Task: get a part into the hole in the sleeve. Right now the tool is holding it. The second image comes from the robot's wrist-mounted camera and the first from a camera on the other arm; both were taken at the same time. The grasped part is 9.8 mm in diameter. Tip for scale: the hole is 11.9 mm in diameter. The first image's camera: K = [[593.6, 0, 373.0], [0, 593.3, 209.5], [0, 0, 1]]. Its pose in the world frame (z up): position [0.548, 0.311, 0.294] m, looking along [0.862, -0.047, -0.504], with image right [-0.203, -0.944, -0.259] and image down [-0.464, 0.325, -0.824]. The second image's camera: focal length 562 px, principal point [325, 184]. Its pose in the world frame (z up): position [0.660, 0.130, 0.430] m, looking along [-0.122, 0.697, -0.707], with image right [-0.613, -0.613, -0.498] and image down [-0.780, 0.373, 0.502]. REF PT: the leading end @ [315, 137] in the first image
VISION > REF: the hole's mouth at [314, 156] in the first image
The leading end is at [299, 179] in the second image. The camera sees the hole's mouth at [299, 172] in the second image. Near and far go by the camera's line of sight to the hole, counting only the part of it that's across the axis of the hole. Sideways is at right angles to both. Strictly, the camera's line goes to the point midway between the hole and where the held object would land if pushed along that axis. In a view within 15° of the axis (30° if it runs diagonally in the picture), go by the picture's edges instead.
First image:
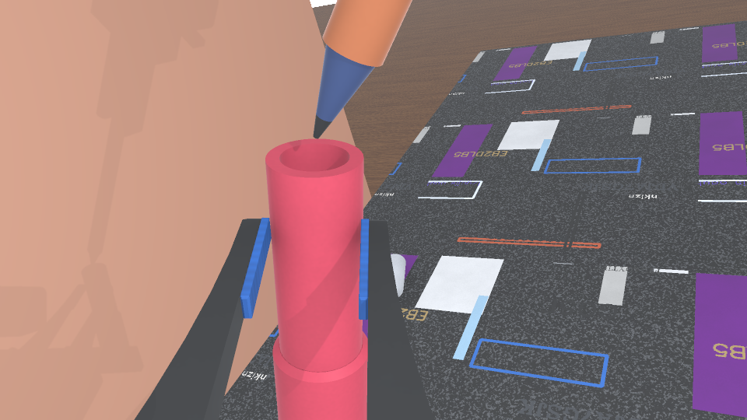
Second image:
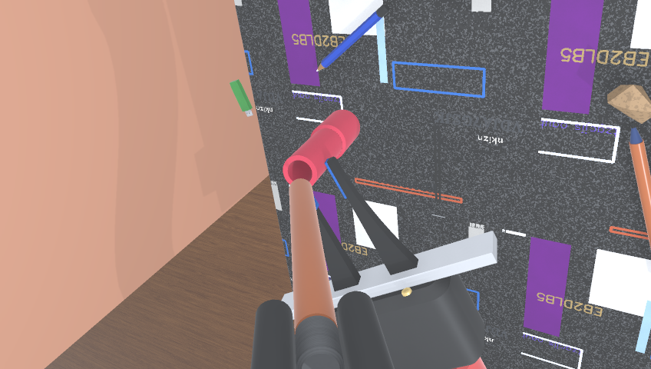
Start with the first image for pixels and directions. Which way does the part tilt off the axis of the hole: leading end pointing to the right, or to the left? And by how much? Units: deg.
22 deg left
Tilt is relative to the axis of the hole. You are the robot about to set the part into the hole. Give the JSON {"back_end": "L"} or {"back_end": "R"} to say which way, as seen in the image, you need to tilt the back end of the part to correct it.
{"back_end": "L"}
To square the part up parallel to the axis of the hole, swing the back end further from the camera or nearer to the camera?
further
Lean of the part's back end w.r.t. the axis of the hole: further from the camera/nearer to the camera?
nearer
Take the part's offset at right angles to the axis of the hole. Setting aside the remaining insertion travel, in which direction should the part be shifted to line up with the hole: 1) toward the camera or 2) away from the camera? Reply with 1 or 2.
2
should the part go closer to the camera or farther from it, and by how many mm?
farther from the camera, 2.1 mm
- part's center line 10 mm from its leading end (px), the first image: [339, 83]
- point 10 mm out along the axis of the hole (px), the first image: [312, 99]
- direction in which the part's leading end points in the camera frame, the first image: [-0.40, 0.77, 0.49]
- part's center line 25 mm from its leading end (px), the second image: [301, 196]
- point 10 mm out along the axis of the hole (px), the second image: [292, 180]
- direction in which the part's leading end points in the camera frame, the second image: [-0.07, -0.28, 0.96]
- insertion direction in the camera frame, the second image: [0.30, -0.38, 0.87]
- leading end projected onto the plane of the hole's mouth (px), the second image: [302, 176]
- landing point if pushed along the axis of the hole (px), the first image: [316, 161]
